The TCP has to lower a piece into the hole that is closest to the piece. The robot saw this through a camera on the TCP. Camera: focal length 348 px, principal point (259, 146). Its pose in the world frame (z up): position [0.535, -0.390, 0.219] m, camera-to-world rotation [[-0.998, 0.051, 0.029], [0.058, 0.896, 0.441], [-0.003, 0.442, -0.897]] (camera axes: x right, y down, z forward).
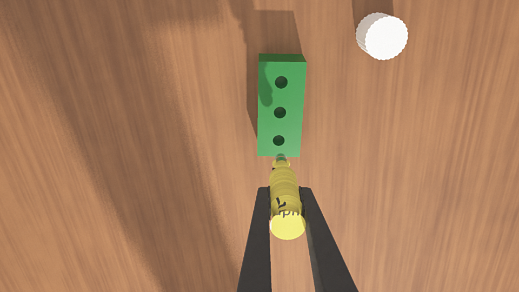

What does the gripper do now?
It's lined up and straight, so guide it straight in.
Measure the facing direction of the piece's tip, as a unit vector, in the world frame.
[0.00, 0.00, -1.00]
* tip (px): (280, 158)
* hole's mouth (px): (278, 140)
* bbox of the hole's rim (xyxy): [272, 135, 284, 145]
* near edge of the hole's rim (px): (278, 135)
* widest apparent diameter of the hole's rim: 12 px
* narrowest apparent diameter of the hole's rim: 11 px
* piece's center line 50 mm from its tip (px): (286, 212)
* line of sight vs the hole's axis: 25 deg
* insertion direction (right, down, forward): [0.00, -0.44, 0.90]
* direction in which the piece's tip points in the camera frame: [0.00, -0.44, 0.90]
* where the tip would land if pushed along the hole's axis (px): (278, 140)
